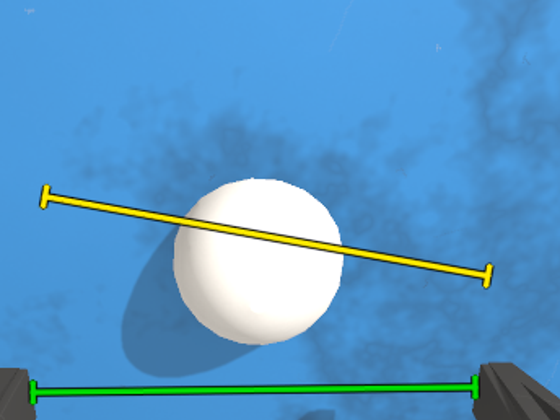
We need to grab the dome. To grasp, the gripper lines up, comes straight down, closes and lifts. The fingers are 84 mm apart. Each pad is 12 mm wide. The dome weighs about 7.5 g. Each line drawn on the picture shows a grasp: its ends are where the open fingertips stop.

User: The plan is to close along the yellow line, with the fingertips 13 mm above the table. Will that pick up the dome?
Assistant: No.
